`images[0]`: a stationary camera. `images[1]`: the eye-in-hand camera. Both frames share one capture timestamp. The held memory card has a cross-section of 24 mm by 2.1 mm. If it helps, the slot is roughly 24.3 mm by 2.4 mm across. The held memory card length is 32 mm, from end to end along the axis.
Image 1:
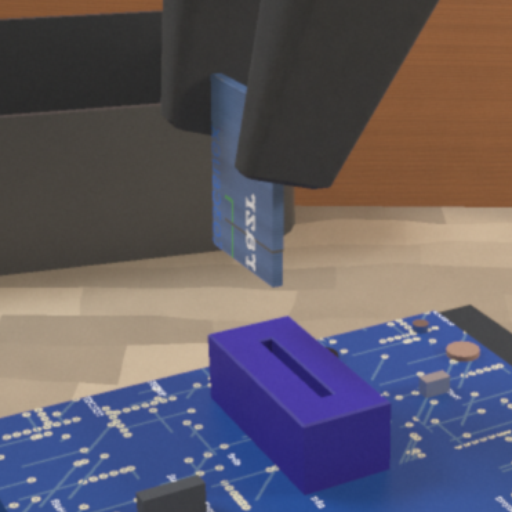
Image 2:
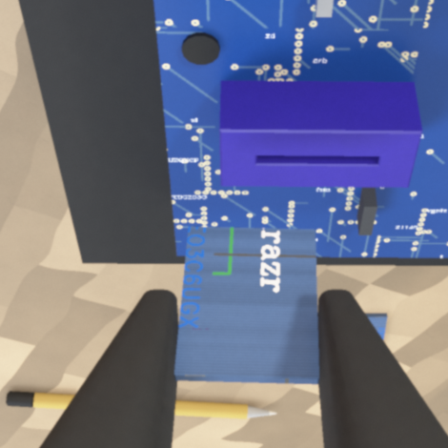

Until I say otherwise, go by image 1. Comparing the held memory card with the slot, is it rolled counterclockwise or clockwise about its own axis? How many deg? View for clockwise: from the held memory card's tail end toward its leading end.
Counterclockwise, 1°

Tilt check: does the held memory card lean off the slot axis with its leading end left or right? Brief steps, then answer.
Leading end at [247, 264]
30 mm back along its center line: [246, 100]
If it were straight, that would be at [241, 103]
The difference has a component of 4.8 px right
At about 5.92 px/mm, that's 4.8 / 5.92 = 0.8 mm
Its tail end leans asin(0.8 / 30) = 2° that way, so its leading end points left
Answer: Left

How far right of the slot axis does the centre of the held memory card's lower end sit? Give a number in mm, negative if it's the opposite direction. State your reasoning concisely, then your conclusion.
Leading end at [247, 264], slot at [295, 366]
Gap along the axis ≈ 15.3 mm
Pushed straight in, it lands at [249, 340]
Its miss has a component of 44.9 px left
Scale that way ≈ 5.52 px/mm
Offset = 44.9 / 5.52 = 8.1 mm
Answer: -8.1

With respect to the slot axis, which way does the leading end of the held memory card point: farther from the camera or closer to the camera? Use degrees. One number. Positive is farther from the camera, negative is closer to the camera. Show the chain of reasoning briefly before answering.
If it were straight, the held memory card would be seen about 66° from end-on
It's seen about 69° from end-on
Its tail end leans 69 - 66 = 3° farther from the camera, so its leading end points closer to the camera
Answer: -3

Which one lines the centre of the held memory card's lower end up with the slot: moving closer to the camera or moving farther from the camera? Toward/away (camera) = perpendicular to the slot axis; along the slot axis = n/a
Closer
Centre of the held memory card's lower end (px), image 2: [251, 230]
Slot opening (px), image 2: [317, 160]
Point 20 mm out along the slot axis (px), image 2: [323, 242]
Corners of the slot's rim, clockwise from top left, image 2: [256, 156], [379, 157], [378, 165], [256, 164]
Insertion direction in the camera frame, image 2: [0.00, -0.79, 0.62]
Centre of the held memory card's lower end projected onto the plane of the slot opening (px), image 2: [251, 169]
